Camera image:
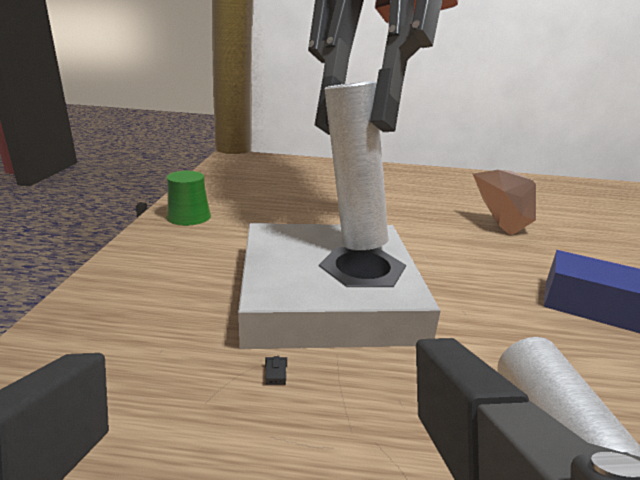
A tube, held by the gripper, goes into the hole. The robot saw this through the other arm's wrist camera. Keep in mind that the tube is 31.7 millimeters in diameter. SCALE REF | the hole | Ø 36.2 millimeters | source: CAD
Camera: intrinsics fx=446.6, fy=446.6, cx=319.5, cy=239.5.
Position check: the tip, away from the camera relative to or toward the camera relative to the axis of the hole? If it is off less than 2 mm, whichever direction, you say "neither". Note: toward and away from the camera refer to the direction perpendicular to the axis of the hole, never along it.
Away
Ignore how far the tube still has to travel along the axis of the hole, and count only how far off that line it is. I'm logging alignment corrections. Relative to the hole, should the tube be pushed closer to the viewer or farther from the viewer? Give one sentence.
It should be pushed closer to the viewer.
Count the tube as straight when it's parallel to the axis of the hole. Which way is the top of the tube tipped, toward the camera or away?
away
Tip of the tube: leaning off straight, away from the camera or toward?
Toward
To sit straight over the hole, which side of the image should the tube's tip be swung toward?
Left
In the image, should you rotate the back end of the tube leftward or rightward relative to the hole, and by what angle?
Rightward, 11.1°
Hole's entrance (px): (363, 264)
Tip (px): (365, 241)
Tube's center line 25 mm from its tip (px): (362, 206)
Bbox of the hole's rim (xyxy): [335, 251, 390, 279]
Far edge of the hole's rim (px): (364, 251)
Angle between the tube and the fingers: 29.8 deg
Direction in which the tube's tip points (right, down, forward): [0.13, 0.93, 0.34]
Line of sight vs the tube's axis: 69.3 deg
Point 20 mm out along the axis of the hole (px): (366, 237)
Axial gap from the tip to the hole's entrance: 5.3 mm
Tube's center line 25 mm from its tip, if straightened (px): (369, 207)
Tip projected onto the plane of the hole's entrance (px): (364, 248)
